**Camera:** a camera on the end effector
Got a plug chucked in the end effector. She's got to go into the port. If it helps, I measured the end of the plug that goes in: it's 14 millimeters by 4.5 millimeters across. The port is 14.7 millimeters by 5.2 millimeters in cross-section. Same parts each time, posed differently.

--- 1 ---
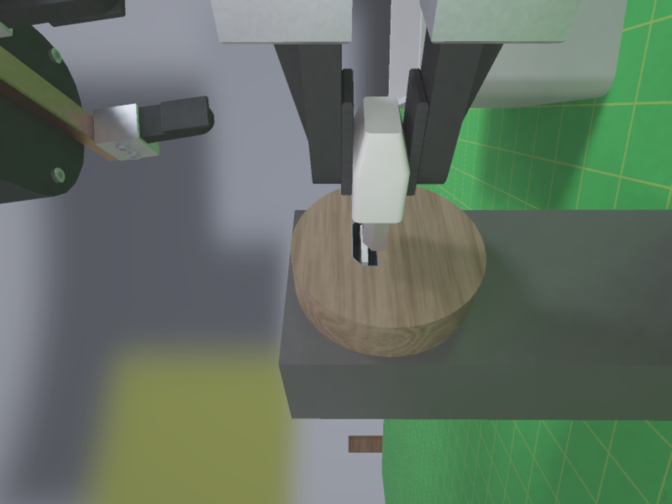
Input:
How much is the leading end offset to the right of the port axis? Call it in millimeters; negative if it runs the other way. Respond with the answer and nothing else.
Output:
1.6
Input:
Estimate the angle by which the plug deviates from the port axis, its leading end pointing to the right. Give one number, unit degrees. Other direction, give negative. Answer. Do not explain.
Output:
0
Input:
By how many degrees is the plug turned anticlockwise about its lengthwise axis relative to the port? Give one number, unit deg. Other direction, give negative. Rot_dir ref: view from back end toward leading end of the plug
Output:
0
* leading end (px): [372, 225]
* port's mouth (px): [364, 240]
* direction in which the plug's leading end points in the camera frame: [0.01, 0.63, 0.78]

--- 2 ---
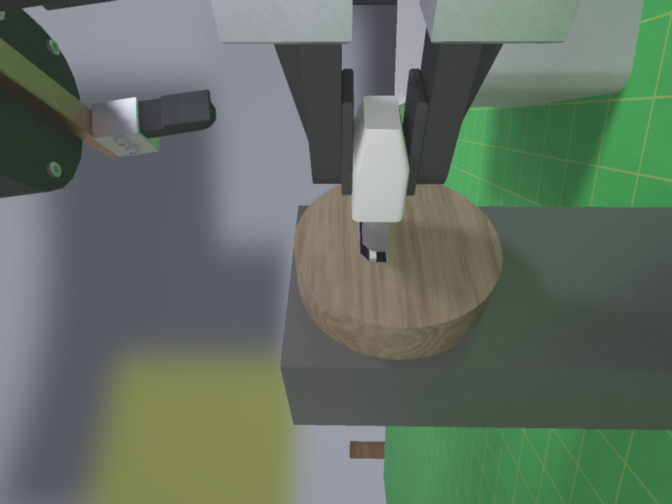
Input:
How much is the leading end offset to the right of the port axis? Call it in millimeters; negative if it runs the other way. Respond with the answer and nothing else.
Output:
0.0
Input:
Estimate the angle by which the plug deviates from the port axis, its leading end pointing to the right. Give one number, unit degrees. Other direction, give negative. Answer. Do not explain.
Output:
0
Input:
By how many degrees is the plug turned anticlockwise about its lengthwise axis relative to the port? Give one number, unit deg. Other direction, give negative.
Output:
0
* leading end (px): [372, 227]
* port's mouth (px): [372, 235]
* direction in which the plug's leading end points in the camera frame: [0.01, 0.67, 0.75]

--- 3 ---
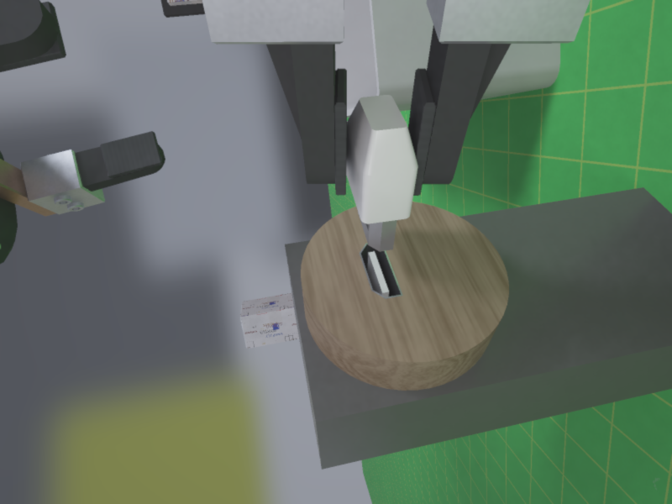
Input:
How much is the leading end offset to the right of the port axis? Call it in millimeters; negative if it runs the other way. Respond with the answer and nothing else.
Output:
-1.8
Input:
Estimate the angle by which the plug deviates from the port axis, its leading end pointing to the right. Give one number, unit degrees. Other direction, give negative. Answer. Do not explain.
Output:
0
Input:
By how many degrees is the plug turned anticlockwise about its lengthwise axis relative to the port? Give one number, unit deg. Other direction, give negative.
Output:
-2
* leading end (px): [373, 227]
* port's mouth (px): [378, 268]
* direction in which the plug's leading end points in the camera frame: [0.01, 0.67, 0.74]
